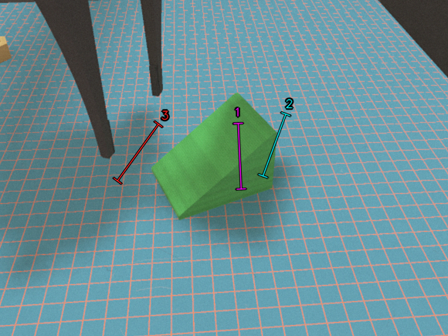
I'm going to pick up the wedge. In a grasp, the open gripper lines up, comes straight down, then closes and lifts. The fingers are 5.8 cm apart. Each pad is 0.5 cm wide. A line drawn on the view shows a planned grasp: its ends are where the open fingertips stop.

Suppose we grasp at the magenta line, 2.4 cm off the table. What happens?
A finger hits the wedge on the way in.
